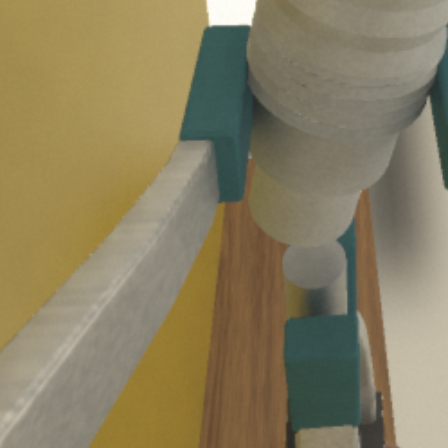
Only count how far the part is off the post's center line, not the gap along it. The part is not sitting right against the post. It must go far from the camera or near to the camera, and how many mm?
Near to the camera, by 2.5 mm.
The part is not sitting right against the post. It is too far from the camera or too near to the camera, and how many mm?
Too far from the camera, by 2.5 mm.
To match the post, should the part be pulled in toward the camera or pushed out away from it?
Pulled in
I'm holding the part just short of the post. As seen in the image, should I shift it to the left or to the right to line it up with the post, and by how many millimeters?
To the right, 1.5 mm
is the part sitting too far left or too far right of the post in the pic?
too far left
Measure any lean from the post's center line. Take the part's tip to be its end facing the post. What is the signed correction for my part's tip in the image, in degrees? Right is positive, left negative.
13.3°
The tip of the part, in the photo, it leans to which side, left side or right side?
left
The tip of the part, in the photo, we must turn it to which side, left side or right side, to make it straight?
right
